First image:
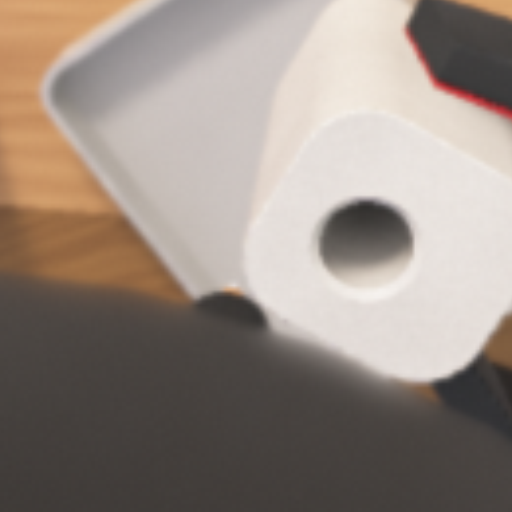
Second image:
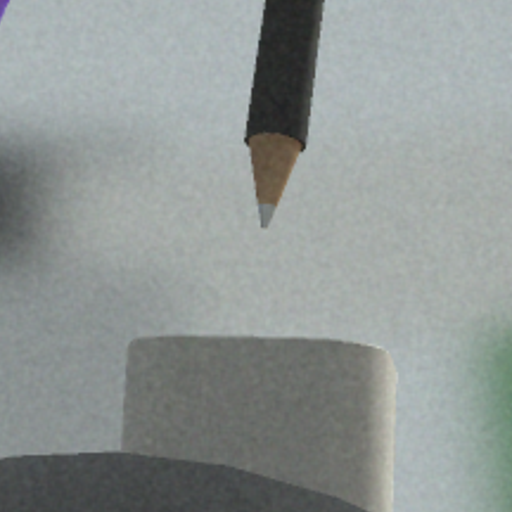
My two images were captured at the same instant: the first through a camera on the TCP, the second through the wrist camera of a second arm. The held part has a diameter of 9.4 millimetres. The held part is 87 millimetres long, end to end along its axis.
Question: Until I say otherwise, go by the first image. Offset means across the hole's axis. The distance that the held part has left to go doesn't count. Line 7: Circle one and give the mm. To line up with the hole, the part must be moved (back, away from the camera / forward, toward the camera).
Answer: Back, away from the camera, 2.8 mm
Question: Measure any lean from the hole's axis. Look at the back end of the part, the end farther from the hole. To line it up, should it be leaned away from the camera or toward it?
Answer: Away
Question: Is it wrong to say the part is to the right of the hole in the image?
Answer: Yes
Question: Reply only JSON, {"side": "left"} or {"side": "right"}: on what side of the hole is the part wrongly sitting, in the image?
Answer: {"side": "left"}
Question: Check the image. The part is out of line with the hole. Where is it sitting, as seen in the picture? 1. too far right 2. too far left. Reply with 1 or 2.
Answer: 2
